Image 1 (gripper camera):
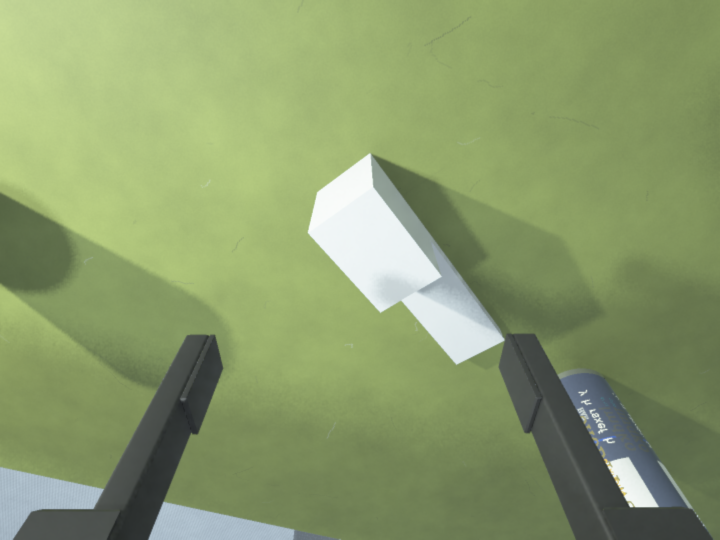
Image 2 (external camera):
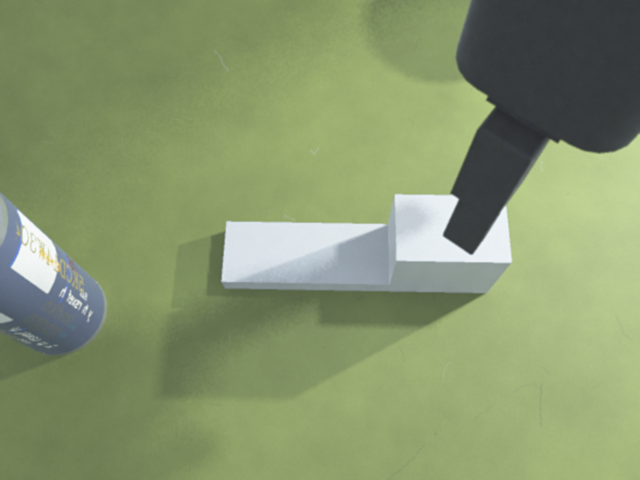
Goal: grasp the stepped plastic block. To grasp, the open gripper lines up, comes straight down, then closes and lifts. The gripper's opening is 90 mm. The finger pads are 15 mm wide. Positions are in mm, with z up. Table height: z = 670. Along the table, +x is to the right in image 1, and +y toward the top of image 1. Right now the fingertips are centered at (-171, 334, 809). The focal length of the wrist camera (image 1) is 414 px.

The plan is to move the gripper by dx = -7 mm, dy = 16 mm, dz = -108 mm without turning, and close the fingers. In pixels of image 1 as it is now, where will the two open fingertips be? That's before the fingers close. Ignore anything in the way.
(259, 183) and (432, 183)

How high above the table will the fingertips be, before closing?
30 mm

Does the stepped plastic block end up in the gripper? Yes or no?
No
